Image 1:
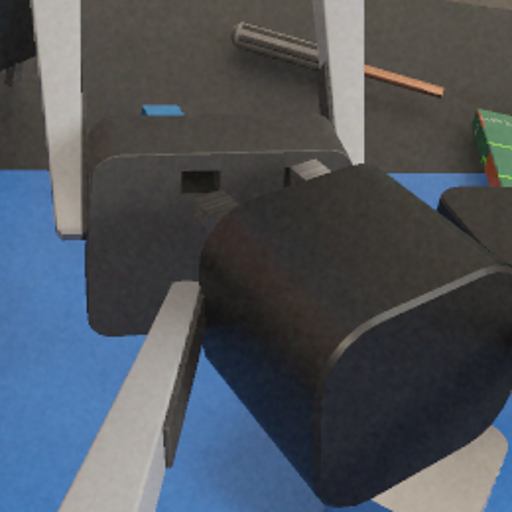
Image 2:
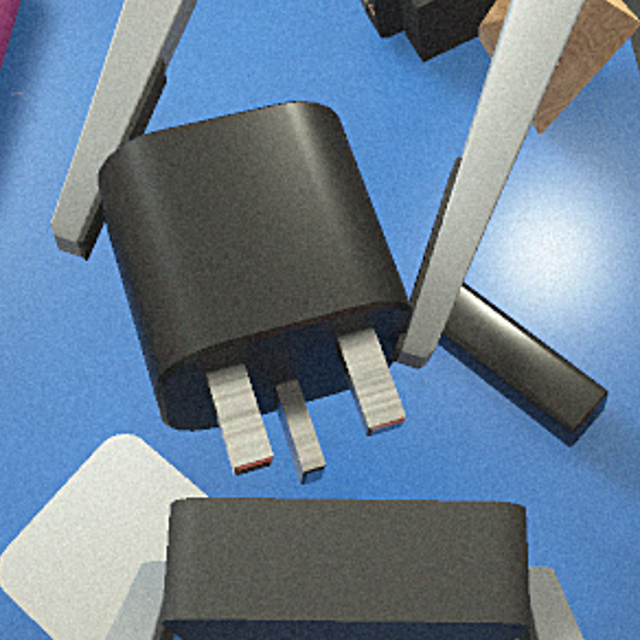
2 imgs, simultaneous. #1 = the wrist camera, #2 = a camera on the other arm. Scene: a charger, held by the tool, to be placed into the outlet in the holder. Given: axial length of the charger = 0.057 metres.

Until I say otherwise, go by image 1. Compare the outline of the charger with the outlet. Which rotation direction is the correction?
Clockwise
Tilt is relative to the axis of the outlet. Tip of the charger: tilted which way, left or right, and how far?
18° to the left
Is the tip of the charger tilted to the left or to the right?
The tip is tilted to the left.
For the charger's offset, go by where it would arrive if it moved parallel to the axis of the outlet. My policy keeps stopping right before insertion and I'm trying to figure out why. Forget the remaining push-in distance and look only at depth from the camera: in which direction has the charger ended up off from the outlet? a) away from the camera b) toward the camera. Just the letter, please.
b
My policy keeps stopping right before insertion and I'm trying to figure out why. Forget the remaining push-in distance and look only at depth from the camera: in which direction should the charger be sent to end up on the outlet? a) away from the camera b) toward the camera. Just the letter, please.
a
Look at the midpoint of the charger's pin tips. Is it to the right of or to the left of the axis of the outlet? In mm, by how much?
1.2 mm right
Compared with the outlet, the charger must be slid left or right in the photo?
Left
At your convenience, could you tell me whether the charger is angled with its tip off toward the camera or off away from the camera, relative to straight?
Toward
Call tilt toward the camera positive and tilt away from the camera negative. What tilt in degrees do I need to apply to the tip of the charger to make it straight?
-7°
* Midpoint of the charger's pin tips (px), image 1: (256, 223)
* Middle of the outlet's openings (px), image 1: (248, 219)
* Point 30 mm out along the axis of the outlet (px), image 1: (276, 302)
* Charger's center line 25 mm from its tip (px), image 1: (321, 287)
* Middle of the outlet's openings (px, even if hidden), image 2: (315, 520)
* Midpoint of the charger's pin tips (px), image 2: (317, 465)
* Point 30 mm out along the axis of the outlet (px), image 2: (320, 351)
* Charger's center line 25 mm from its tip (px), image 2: (272, 331)
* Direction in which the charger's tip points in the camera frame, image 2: [0.32, 0.89, -0.33]
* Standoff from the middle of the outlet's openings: 8.4 mm
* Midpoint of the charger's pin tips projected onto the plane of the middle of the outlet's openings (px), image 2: (315, 515)
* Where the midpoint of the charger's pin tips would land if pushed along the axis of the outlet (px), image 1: (249, 203)
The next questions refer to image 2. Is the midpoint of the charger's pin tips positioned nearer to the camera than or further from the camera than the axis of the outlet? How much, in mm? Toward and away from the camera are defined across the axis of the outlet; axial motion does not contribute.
4.1 mm nearer
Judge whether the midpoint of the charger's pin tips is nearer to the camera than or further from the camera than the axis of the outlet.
Nearer
